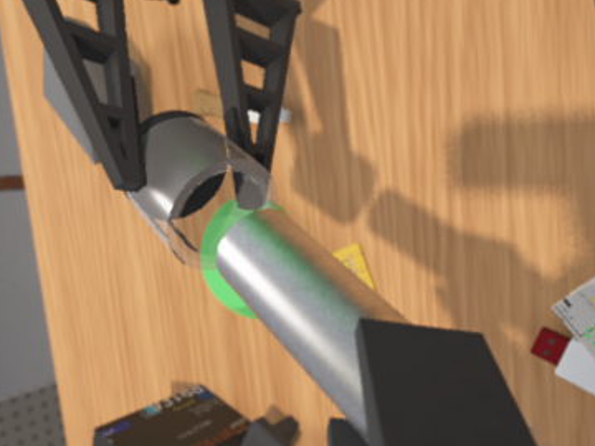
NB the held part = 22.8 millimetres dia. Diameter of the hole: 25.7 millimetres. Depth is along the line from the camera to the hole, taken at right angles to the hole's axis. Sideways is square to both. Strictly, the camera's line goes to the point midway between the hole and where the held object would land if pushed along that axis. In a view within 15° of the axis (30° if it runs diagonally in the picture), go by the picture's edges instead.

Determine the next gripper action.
It's lined up and straight, so push it straight in.
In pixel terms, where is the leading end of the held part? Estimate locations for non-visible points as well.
[256, 248]
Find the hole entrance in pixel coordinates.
[225, 217]
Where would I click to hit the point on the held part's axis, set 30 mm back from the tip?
[327, 319]
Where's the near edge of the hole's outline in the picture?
[198, 190]
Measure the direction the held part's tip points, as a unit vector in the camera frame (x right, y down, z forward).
[-0.56, -0.55, 0.62]
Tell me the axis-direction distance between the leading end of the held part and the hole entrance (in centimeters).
1.6 cm
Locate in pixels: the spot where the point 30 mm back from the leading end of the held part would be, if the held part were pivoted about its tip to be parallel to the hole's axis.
[327, 319]
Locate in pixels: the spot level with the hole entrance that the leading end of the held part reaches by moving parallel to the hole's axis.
[225, 217]
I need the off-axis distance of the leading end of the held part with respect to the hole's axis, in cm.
0.0 cm
